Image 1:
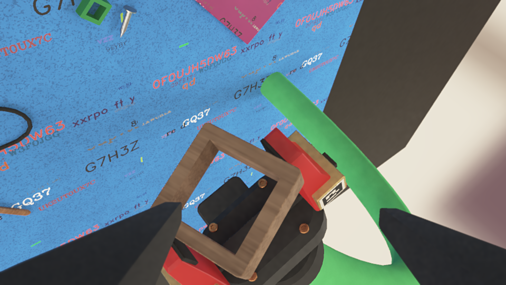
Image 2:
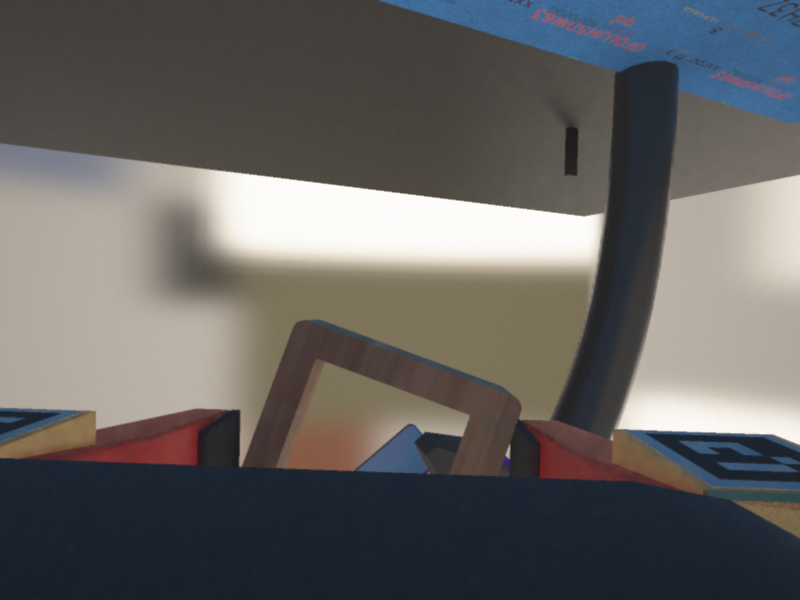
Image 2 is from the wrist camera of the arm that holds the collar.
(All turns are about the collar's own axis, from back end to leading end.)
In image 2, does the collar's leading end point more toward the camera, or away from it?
Away

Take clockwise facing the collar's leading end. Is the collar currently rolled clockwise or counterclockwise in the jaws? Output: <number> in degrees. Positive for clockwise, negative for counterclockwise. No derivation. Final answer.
-18
